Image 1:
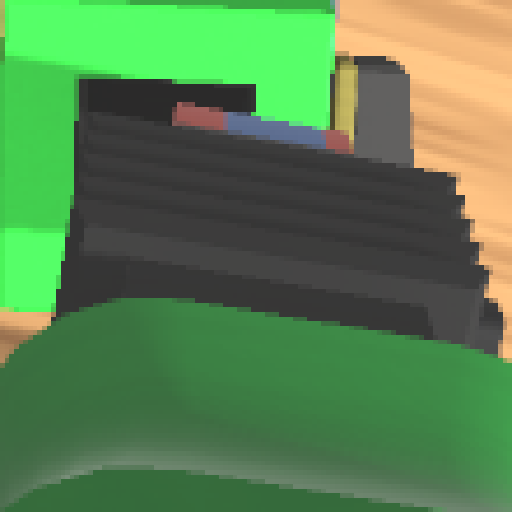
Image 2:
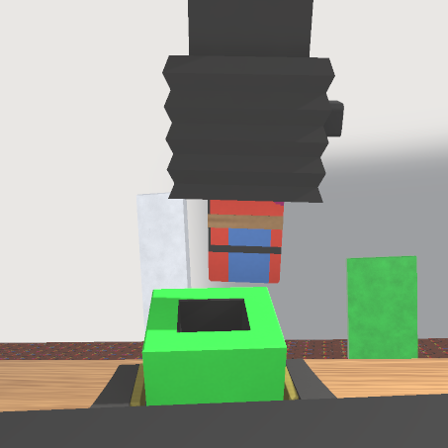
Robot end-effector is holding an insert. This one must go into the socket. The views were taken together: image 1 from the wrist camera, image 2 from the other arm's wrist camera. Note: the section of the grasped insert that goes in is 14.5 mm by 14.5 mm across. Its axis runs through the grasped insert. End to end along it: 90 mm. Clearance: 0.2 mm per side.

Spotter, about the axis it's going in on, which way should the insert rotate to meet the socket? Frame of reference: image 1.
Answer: Counterclockwise
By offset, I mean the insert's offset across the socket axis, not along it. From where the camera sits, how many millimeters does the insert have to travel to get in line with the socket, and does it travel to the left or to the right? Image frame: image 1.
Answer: 7.2 mm, to the left
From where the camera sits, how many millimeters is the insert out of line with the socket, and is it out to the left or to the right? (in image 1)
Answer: 7.2 mm, to the right
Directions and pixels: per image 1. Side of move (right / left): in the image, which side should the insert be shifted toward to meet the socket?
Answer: Left
